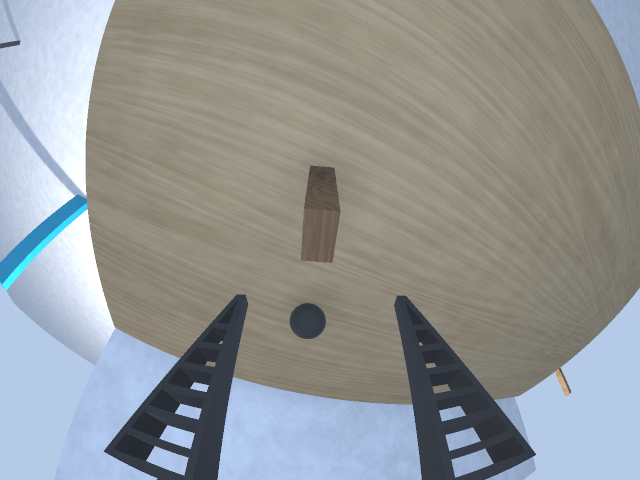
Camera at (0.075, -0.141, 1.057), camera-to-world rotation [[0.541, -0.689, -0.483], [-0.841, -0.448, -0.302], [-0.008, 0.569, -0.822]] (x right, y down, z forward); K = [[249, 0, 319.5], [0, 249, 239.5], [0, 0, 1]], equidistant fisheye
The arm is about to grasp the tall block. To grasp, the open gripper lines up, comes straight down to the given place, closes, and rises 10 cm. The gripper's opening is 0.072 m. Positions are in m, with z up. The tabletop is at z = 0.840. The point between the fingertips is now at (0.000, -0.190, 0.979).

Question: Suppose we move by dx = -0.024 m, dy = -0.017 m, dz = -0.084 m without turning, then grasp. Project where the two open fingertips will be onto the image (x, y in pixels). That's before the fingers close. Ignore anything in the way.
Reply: (278, 246) and (366, 247)

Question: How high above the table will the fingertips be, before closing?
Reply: 0.055 m

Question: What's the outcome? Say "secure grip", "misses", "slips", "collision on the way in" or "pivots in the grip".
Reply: misses
